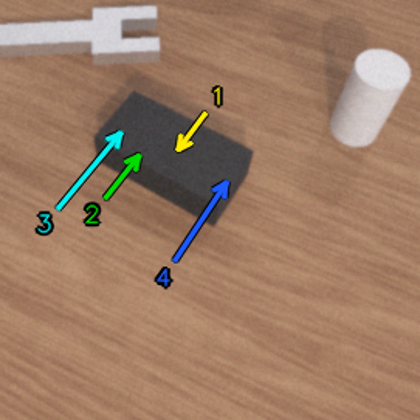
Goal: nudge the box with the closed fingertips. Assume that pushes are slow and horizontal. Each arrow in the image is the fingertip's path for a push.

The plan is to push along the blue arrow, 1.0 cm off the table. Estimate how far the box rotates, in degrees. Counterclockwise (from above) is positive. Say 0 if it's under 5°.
36
